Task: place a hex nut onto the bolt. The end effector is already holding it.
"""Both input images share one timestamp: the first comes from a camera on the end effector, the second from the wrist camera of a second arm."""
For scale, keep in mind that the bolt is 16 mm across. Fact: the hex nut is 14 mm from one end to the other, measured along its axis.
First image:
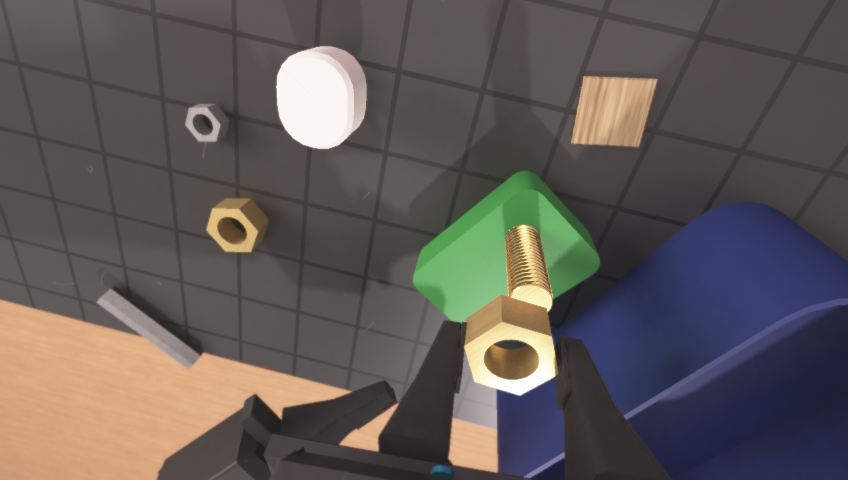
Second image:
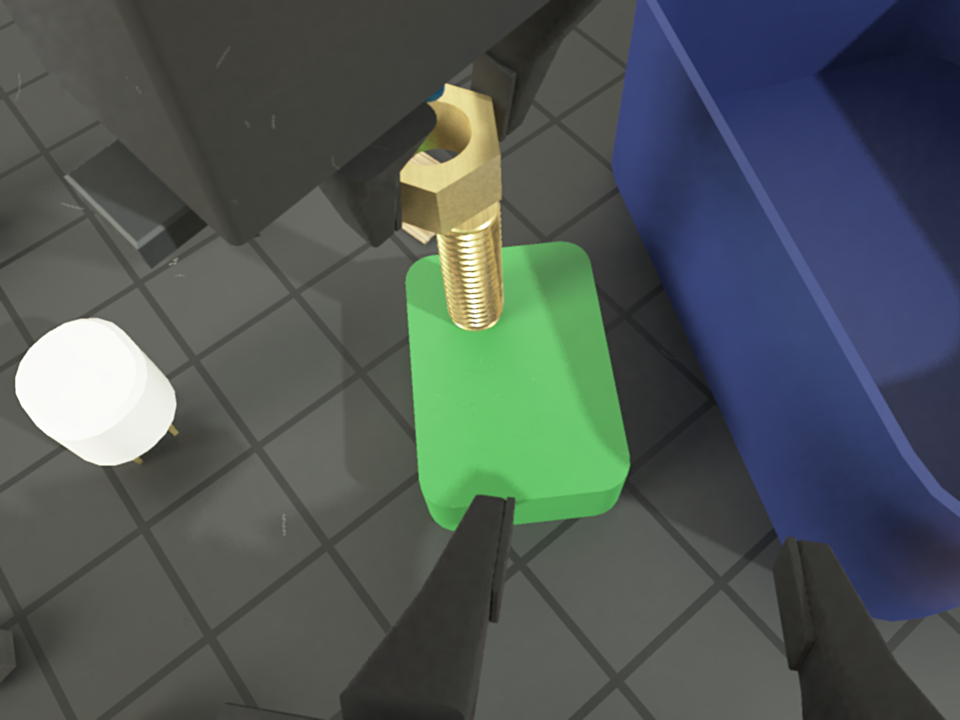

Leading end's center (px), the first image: (509, 330)
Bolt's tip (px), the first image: (530, 302)
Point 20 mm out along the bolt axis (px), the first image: (535, 340)
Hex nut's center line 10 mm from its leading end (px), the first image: (510, 351)
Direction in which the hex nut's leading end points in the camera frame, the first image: [0.15, -0.48, 0.86]
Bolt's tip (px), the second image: (465, 204)
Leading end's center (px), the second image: (436, 179)
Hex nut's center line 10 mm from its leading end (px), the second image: (431, 145)
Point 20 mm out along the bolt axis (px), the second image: (459, 143)
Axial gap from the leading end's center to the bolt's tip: 16.3 mm
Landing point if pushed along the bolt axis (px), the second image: (443, 226)
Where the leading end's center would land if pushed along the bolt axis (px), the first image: (508, 300)
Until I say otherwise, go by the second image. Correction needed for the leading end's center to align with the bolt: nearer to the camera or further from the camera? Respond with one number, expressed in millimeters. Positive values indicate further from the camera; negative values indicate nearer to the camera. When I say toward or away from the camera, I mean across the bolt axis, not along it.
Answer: 5.5
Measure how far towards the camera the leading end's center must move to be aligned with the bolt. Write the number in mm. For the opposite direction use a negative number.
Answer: -5.5
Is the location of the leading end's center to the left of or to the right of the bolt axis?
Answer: Left
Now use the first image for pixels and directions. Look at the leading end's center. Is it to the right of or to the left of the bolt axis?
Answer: Left
